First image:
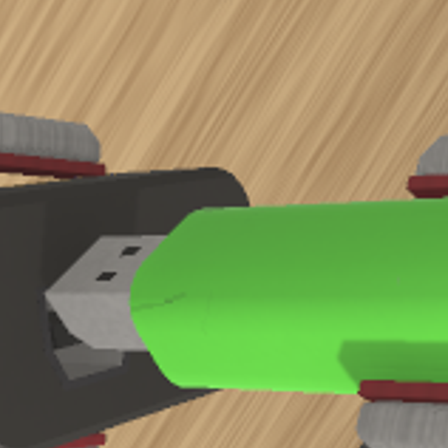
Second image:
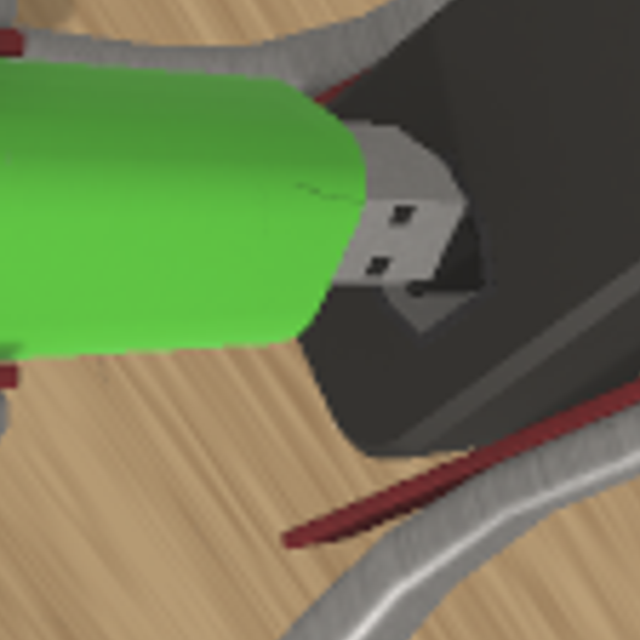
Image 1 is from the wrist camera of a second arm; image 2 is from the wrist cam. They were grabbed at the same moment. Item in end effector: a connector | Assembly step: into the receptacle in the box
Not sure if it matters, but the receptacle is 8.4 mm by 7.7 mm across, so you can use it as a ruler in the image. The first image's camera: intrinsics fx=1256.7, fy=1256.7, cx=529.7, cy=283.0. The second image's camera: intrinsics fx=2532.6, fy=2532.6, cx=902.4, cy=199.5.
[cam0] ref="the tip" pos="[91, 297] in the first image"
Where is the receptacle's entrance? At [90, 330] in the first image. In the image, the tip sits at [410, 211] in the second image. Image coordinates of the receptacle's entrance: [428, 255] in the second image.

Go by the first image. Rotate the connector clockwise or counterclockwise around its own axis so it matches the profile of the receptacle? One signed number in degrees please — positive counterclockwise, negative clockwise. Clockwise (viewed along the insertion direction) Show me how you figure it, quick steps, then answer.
Across its tip, its midline runs from [71, 264] to [111, 328]
Matched to the receptacle, that would run from [86, 256] to [97, 337]
So it's rolled about 29° counterclockwise
Answer: -29
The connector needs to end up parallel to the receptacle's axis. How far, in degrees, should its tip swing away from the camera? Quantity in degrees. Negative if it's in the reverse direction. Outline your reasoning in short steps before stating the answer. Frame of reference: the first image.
If it were straight, the connector would be seen about 40° from end-on
It's seen about 42° from end-on
Its tail end leans 42 - 40 = 2° farther from the camera, so its tip points closer to the camera
Answer: 2
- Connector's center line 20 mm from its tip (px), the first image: [266, 297]
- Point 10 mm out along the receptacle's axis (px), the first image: [170, 332]
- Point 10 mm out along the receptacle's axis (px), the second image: [313, 260]
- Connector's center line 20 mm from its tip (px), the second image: [173, 209]
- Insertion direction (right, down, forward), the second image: [0.50, -0.01, 0.86]
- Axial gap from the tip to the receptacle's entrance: 0.3 mm
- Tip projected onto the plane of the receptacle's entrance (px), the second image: [413, 211]
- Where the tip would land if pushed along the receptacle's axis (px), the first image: [89, 297]
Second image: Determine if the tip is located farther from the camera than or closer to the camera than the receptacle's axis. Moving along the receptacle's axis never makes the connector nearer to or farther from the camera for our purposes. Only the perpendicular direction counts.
Farther
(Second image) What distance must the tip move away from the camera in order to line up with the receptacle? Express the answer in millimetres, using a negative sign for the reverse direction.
-1.1
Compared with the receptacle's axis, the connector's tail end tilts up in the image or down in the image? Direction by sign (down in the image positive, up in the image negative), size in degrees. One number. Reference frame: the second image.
-1
